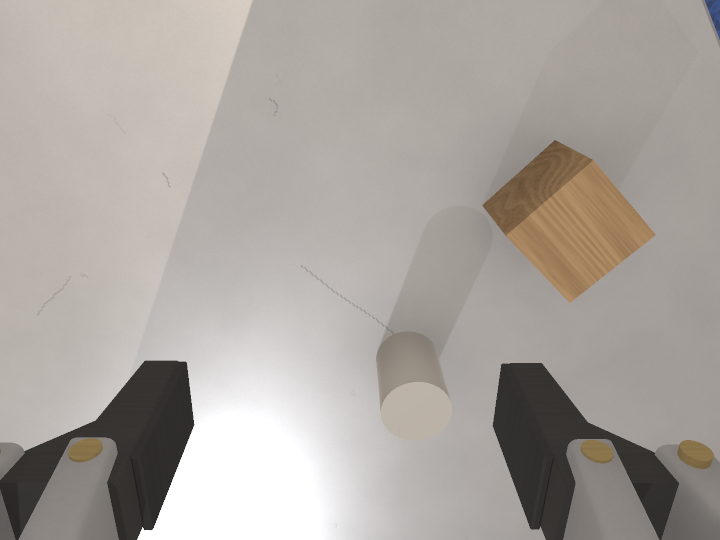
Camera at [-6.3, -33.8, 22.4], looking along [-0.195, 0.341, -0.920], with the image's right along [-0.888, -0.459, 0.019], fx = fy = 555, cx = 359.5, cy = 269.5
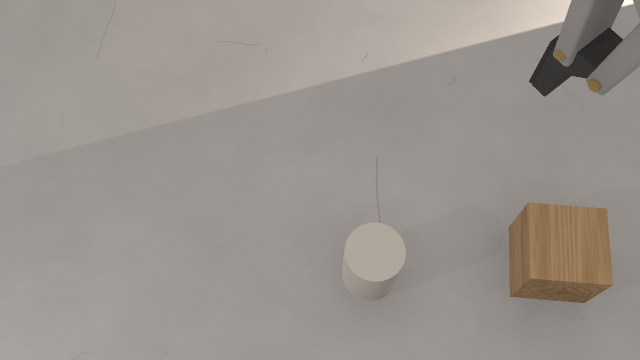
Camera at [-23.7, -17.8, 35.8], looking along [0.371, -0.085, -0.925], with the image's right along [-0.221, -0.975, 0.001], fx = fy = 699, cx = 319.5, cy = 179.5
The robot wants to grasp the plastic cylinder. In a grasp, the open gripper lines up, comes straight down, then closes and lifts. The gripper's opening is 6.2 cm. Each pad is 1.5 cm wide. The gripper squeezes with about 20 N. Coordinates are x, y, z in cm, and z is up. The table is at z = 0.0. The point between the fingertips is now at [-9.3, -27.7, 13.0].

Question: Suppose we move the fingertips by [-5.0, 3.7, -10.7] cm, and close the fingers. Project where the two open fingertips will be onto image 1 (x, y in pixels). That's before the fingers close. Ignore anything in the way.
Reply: [338, 351] and [485, 352]

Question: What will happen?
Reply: It slips out as the fingers close.

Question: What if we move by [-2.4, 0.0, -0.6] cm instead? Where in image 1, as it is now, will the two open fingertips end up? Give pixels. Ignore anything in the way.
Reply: [303, 419] and [582, 420]

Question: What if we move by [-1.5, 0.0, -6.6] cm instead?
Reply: [290, 286] and [485, 288]
